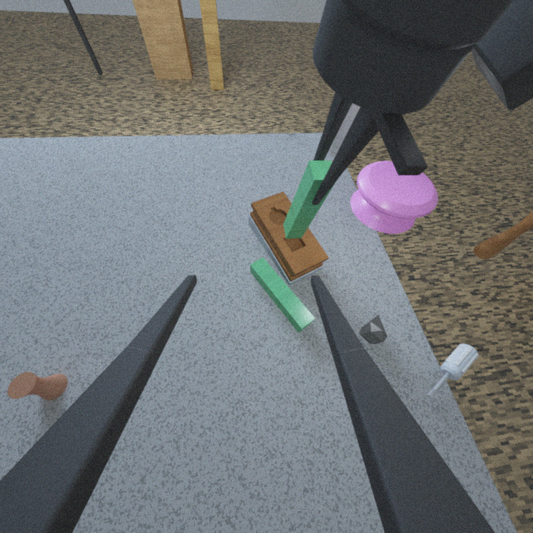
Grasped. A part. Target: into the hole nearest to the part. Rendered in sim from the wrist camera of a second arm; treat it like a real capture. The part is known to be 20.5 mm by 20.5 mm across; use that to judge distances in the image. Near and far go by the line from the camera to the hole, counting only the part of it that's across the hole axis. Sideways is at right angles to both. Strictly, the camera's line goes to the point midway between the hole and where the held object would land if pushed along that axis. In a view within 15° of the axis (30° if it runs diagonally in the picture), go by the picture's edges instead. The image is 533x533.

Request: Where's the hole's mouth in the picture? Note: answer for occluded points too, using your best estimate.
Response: (294, 241)
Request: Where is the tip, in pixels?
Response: (292, 231)
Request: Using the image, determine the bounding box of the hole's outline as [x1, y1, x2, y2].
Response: [283, 232, 306, 252]
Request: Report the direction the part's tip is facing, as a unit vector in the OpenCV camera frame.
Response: [-0.14, 0.36, 0.92]
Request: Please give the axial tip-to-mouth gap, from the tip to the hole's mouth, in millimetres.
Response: 10 mm
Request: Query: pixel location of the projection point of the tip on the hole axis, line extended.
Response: (296, 238)
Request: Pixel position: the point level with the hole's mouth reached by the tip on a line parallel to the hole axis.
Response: (290, 235)
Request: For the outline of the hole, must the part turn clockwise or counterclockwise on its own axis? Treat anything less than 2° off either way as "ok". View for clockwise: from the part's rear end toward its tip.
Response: counterclockwise
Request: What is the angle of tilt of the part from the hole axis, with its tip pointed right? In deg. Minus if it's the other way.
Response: -2
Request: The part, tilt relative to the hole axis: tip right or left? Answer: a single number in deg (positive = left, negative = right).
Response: 2
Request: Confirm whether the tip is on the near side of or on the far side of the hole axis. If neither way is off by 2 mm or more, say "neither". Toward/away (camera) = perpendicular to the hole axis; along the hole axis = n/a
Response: far side
